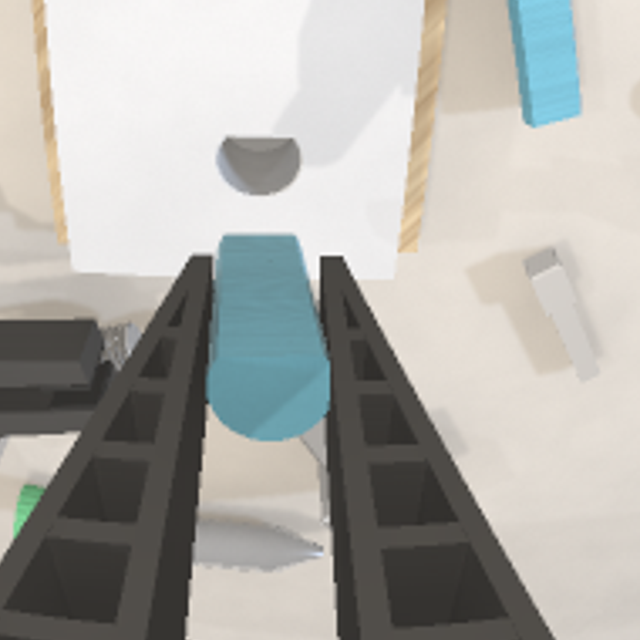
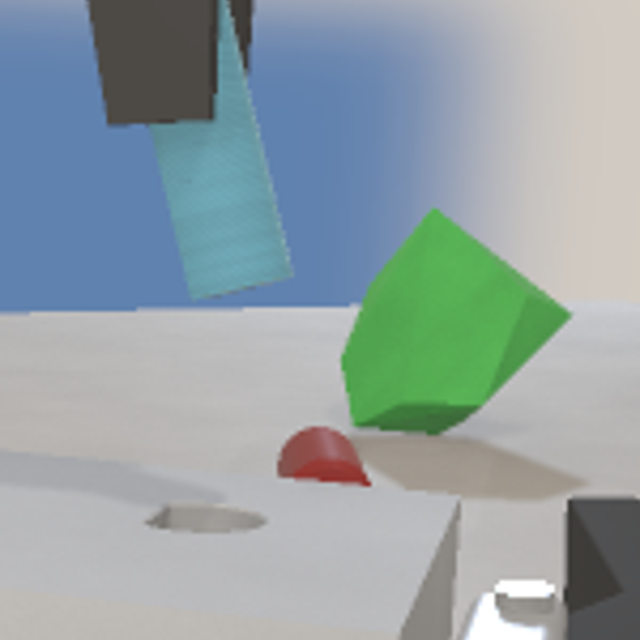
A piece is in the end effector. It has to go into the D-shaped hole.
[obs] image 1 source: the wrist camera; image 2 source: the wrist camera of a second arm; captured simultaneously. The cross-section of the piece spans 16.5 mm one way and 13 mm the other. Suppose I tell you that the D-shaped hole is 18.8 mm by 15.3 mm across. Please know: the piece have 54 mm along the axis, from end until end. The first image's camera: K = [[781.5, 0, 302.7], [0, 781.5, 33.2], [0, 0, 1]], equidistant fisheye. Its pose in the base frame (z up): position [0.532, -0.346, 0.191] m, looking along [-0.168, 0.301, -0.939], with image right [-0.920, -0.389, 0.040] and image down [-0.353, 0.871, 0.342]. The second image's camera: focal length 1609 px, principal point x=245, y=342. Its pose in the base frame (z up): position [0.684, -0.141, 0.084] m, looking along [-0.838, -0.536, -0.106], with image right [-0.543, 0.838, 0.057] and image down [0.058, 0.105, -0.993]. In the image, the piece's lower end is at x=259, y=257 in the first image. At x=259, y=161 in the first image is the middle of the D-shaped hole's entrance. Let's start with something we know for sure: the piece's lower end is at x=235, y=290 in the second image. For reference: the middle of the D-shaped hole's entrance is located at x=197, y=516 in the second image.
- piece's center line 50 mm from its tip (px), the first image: x=269, y=376
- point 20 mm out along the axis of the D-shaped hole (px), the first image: x=258, y=209
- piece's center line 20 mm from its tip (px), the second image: x=200, y=148
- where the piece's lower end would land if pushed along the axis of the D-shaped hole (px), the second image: x=222, y=518
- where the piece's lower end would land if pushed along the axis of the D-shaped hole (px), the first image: x=260, y=174

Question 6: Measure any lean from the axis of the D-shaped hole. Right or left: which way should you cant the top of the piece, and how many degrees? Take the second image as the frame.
Right, 17 degrees

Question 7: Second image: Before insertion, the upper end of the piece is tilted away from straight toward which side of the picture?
Left

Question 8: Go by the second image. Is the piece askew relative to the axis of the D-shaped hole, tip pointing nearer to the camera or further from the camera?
nearer
